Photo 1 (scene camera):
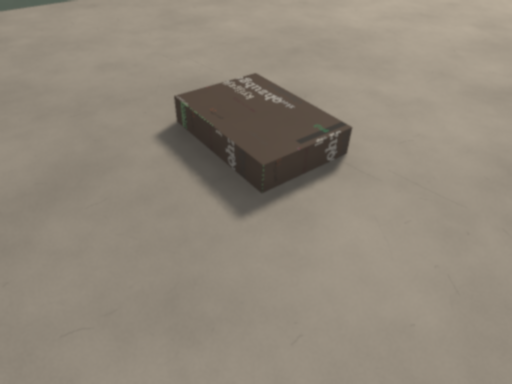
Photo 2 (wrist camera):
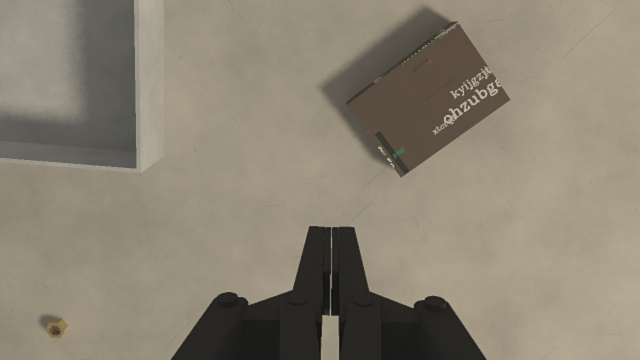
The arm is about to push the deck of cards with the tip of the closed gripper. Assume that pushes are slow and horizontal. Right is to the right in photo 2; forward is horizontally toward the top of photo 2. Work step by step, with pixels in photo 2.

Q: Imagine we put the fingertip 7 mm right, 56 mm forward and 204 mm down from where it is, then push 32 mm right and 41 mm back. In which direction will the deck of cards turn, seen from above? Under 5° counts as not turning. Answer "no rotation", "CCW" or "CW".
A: Center of mass: (425, 100)
Path: (344, 44) to (391, 108)
Looking along the push, its line passes 21 mm right of the center of mass.
Pushing on the right turns it counterclockwise.
Answer: CCW
